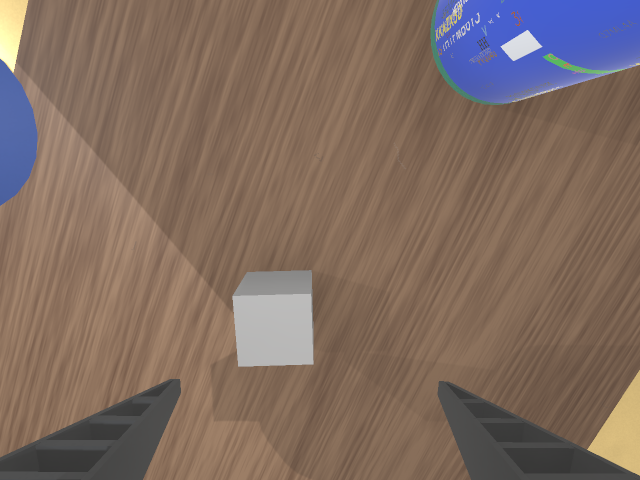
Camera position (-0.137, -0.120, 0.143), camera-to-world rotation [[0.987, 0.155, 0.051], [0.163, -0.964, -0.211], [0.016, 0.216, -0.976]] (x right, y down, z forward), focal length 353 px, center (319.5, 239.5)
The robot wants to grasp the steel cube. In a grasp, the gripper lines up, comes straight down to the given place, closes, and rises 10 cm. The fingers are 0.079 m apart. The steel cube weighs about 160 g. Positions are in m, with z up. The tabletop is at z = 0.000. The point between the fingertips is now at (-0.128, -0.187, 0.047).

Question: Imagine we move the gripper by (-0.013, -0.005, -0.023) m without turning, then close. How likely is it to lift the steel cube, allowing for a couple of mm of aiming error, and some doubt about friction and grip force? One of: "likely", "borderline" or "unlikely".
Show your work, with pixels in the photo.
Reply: Open fingertips: (166, 354) and (379, 356)
Their height above the table: 0.024 m
Way in: clear.
The fingers overlap it by 0.004 m from their tips.
Width at the pads: 0.026 m
Once gripped, the pads press on it head-on.
Weight: about 160 g
Center of mass: (277, 314), 0.012 m horizontally from the middle of where it's gripped
The pads can hold that.
Answer: likely
